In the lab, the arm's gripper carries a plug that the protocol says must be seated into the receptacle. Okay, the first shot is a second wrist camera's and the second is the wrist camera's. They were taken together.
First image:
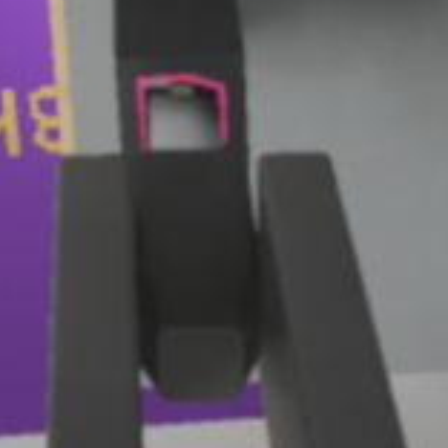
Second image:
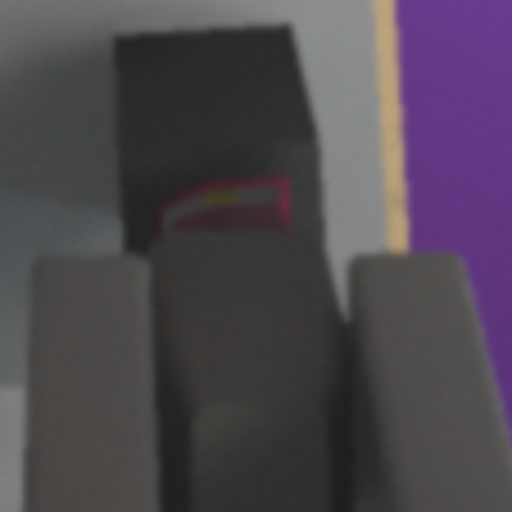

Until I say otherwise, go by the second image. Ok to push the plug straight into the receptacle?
No. Twist the plug 3 degrees counterclockwise, as seen from its rear end. Then push it straight in.
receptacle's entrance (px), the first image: (182, 115)
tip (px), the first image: (183, 124)
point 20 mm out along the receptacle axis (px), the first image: (193, 241)
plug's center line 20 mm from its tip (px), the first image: (193, 256)
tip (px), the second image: (226, 260)
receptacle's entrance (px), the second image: (225, 252)
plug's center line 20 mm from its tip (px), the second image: (245, 380)
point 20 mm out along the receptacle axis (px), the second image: (241, 378)
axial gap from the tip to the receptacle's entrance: 1.5 mm
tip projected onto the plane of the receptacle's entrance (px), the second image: (225, 252)
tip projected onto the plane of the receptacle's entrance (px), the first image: (182, 115)
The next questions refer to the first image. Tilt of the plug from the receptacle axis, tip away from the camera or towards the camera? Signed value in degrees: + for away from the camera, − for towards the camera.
-1
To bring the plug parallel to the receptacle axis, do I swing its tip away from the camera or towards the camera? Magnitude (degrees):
1 degree away
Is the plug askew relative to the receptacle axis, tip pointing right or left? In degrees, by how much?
0 degrees
